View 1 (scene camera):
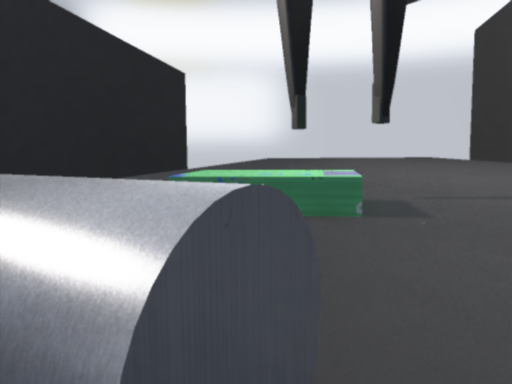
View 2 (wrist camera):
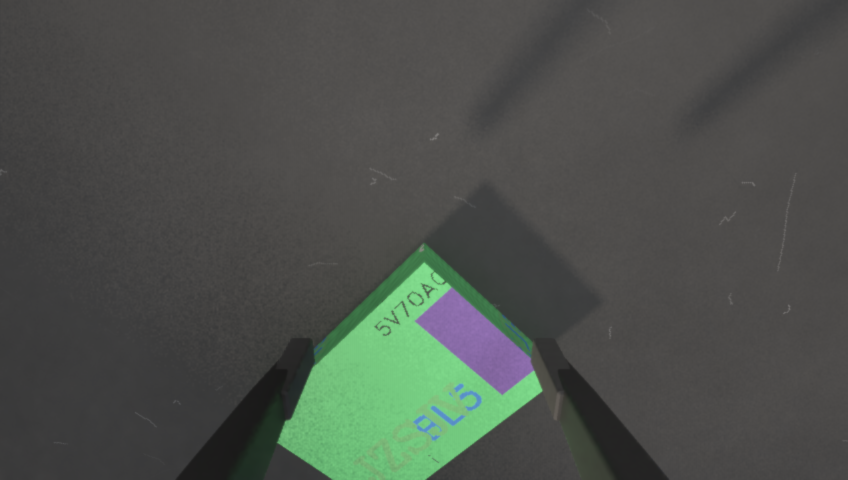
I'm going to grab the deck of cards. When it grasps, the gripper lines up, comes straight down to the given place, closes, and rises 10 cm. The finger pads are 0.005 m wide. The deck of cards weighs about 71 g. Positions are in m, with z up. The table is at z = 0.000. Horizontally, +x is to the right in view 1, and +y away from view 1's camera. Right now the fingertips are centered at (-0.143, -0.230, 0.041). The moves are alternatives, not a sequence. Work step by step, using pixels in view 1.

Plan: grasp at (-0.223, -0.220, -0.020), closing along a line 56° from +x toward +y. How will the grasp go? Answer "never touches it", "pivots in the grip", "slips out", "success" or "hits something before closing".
Open fingertips: (157, 244) and (221, 228)
Their height above the table: -0.020 m
Way in: a finger hits the table at (150, 206).
Answer: hits something before closing

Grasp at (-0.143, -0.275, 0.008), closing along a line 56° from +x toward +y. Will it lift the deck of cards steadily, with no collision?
Open fingertips: (327, 201) and (373, 190)
Their height above the table: 0.008 m
Way in: clear.
The fingers overlap it by 0.009 m from their tips.
They meet a corner or a slope.
That's too steep for friction to hold.
Answer: No

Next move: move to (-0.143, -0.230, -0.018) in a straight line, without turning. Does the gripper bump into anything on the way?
Path of the gripper's tip: (335, 126) to (334, 234)
Height above the table: 0.041 m to -0.018 m
After 0.041 m, a finger hits the table at (371, 208).
Answer: Yes
